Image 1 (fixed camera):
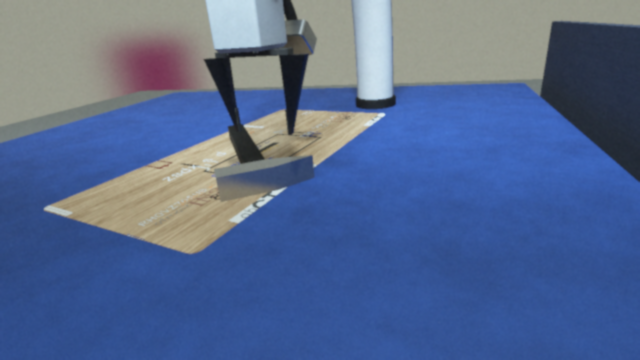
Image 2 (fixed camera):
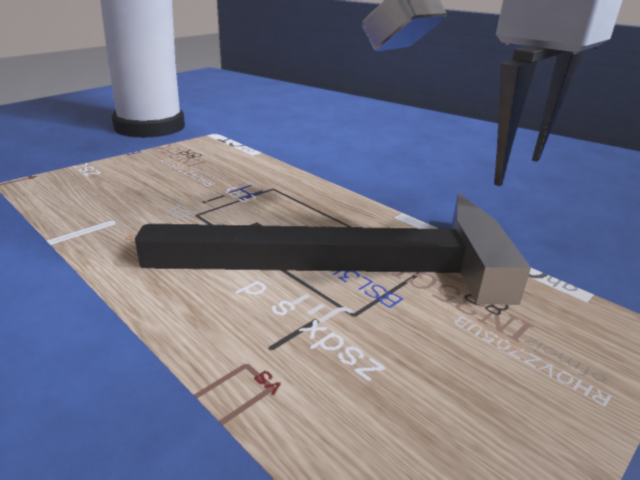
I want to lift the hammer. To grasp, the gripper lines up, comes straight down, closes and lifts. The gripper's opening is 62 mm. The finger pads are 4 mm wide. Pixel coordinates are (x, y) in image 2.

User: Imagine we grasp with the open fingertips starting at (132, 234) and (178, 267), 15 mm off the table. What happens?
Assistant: It slips out as the fingers close.
